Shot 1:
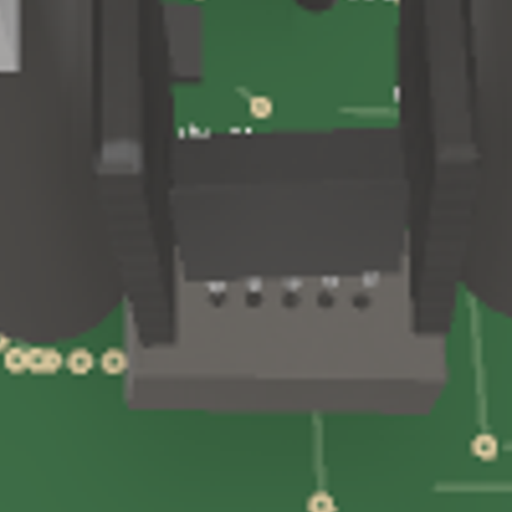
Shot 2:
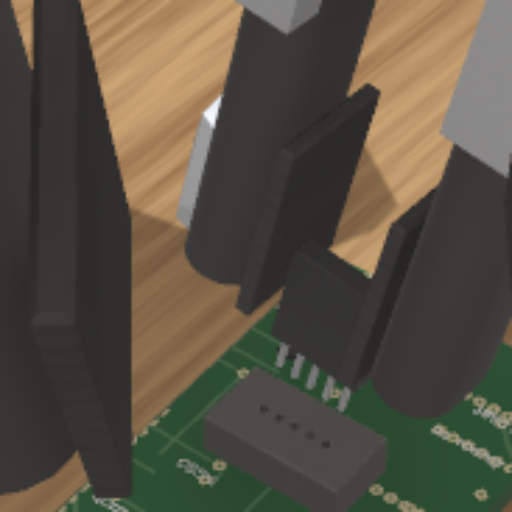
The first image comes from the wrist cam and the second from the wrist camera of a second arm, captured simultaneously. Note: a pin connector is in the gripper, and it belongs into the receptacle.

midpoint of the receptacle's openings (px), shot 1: (290, 298)
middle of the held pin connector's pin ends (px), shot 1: (293, 282)
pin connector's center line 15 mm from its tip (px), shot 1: (289, 200)
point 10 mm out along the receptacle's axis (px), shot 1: (313, 235)
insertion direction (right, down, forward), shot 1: [-0.14, 0.48, 0.87]
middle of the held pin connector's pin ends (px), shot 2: (310, 386)
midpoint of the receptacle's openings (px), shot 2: (294, 425)
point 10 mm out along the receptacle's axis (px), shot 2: (295, 374)
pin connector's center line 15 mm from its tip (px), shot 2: (335, 309)
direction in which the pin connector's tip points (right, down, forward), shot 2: [-0.21, 0.67, 0.71]
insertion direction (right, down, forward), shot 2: [-0.01, 0.70, 0.71]
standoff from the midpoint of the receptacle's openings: 6.7 mm
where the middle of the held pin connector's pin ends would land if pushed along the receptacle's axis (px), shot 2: (309, 420)
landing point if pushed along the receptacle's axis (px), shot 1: (278, 323)
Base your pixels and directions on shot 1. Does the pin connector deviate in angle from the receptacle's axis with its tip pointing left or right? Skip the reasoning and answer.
right
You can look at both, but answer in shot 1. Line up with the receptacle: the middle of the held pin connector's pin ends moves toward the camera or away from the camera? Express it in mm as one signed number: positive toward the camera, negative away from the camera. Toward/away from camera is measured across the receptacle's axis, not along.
-2.1
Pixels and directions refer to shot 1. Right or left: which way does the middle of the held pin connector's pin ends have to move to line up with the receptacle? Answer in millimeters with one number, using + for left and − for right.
-0.2
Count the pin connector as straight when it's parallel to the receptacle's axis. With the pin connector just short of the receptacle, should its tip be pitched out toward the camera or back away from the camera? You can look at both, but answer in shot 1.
Out toward the camera
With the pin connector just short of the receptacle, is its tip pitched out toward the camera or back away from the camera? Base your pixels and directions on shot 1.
Back away from the camera
